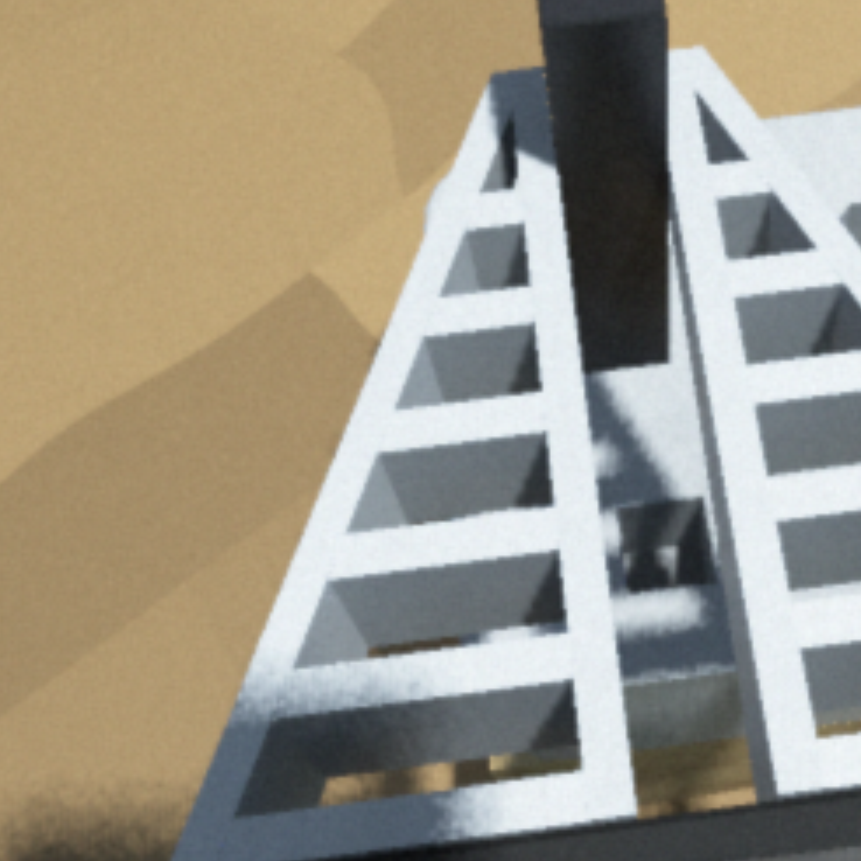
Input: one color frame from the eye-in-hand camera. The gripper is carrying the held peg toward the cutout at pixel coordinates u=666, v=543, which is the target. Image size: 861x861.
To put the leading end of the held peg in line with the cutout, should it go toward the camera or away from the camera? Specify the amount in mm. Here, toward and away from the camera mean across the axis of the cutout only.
9 mm toward

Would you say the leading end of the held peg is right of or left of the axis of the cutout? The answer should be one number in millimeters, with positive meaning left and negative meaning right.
+3

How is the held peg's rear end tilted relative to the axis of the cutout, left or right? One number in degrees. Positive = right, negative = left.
0

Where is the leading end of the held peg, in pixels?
(620, 329)

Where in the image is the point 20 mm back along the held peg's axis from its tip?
(612, 218)

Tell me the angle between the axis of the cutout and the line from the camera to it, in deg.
17

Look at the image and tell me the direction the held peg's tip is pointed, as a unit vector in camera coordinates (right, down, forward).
[0.03, 0.50, 0.86]

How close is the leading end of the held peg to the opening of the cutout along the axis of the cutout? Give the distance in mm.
30 mm

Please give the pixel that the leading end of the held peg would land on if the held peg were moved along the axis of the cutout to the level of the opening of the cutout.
(629, 455)
